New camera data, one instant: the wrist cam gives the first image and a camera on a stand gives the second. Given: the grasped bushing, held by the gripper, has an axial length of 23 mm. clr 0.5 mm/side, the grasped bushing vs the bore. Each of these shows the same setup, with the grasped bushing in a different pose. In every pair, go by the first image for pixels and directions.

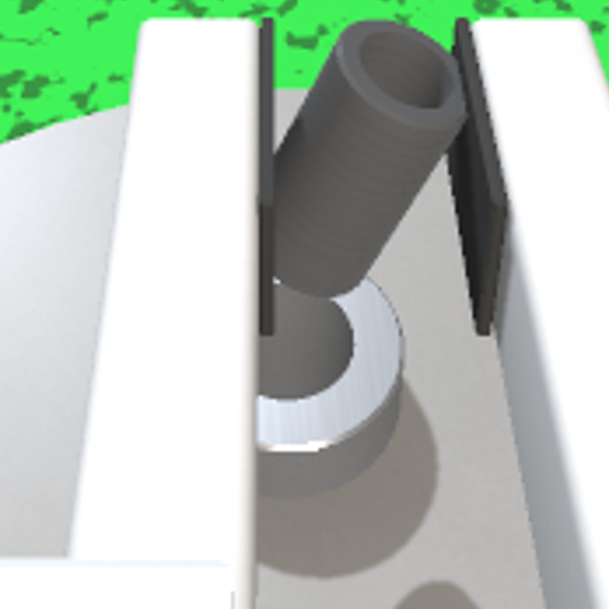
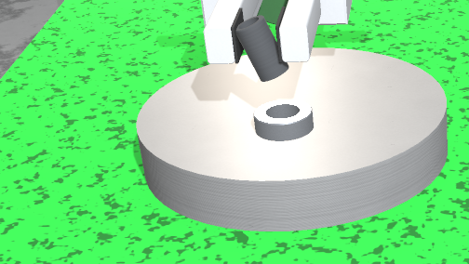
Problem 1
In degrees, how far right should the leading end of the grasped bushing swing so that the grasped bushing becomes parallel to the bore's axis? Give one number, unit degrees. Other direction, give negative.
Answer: 21
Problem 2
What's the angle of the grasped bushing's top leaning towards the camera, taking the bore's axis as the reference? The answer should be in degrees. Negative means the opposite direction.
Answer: 1
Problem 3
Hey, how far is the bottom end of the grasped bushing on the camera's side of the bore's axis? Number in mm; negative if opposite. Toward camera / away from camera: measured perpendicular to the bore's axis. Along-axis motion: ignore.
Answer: 1
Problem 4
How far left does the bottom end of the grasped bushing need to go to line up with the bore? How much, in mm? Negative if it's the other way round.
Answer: 2
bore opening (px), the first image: (286, 339)

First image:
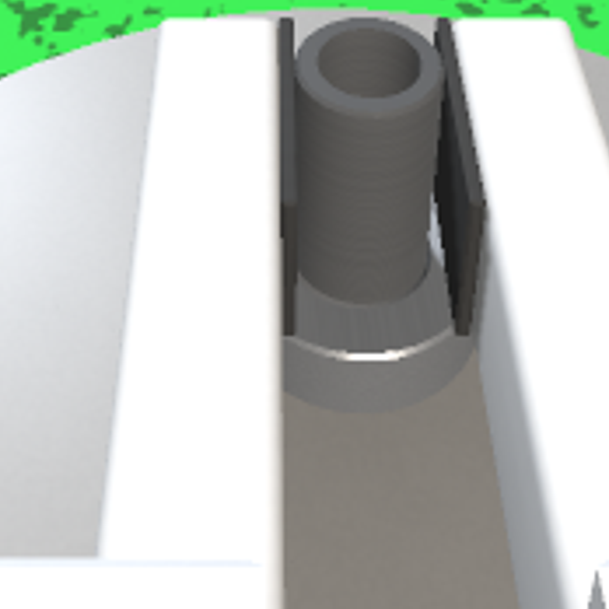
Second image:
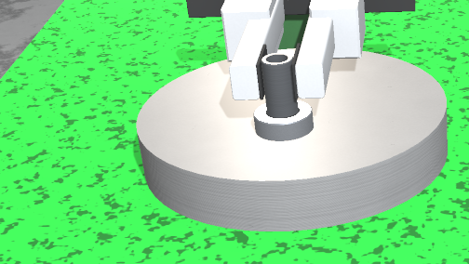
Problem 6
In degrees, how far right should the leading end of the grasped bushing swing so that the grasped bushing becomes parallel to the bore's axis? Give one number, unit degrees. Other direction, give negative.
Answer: 0
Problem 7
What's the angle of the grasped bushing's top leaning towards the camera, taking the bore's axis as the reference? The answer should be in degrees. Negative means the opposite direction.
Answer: 0
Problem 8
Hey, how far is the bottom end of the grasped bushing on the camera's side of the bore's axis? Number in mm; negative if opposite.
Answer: 0
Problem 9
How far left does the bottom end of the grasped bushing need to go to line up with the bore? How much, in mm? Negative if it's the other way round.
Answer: 0
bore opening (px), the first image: (358, 247)

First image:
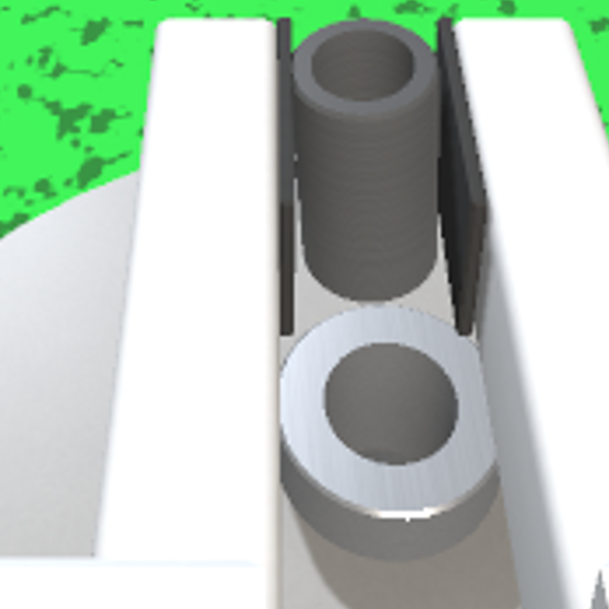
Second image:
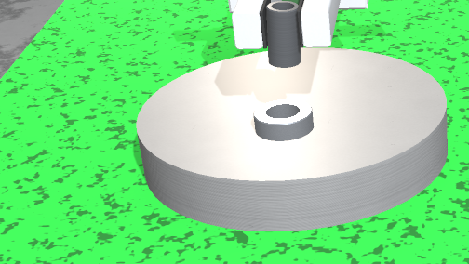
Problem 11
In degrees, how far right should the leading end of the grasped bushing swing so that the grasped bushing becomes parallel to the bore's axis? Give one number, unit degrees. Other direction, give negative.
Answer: -4
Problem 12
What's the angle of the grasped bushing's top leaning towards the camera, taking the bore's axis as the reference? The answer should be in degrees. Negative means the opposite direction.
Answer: 1
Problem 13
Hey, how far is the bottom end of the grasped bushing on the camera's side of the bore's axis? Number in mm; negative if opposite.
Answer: -1
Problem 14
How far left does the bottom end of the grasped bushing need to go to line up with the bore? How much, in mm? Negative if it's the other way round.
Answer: -3
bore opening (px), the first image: (390, 401)
